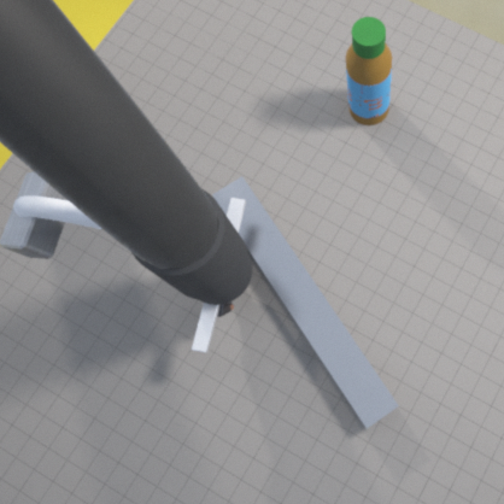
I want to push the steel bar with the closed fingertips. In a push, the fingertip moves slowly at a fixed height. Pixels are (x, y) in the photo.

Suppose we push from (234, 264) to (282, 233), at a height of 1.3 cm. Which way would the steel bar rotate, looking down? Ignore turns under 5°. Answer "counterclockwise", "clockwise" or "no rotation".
clockwise
